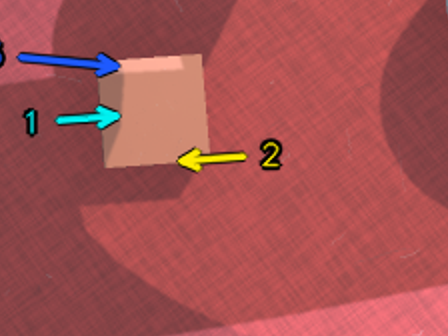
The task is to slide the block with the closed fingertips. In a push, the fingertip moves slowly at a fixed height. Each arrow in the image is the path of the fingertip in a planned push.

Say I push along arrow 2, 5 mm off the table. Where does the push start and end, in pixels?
From (243, 156) to (181, 161)

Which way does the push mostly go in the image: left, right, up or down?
left

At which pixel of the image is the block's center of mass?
(150, 113)

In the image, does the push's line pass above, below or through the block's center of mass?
Below it

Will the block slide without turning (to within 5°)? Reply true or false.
false
